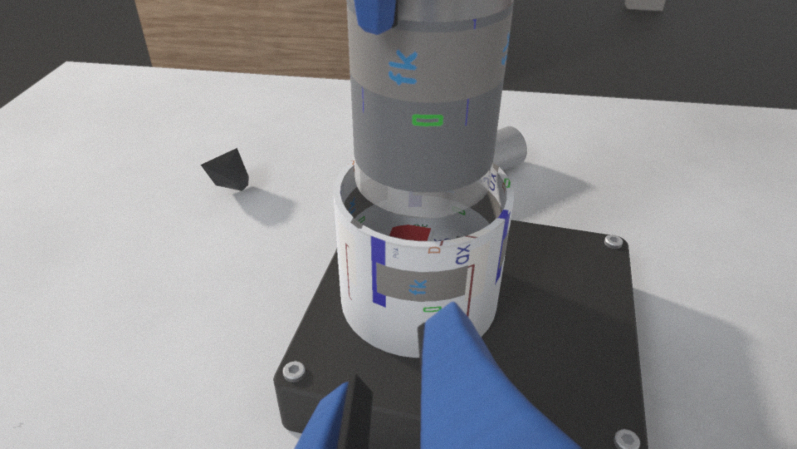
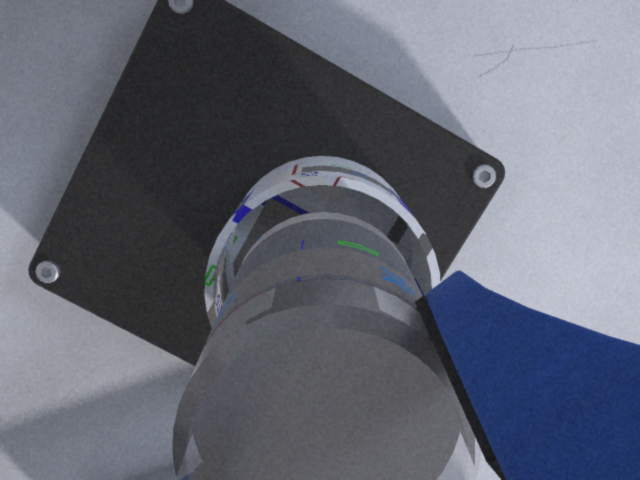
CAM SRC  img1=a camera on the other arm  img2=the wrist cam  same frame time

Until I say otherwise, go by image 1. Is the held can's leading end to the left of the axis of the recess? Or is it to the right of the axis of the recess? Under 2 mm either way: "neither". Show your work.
Leading end at (422, 181), recess at (423, 187)
Gap along the axis ≈ 1.8 mm
Pushed straight in, it lands at (422, 187)
Its miss has a component of 1.1 px left
Scale that way ≈ 3.71 px/mm
Offset = 1.1 / 3.71 = 0.3 mm
Answer: neither
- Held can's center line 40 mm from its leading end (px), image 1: (428, 34)
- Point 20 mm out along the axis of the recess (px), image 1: (426, 121)
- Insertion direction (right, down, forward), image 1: [-0.01, 0.78, 0.62]
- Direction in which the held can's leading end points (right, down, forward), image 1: [-0.01, 0.78, 0.62]
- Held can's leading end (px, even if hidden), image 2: (323, 297)
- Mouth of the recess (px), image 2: (322, 293)
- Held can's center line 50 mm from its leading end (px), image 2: (326, 413)
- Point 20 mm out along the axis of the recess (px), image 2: (323, 327)
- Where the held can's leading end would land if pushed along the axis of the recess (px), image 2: (323, 295)
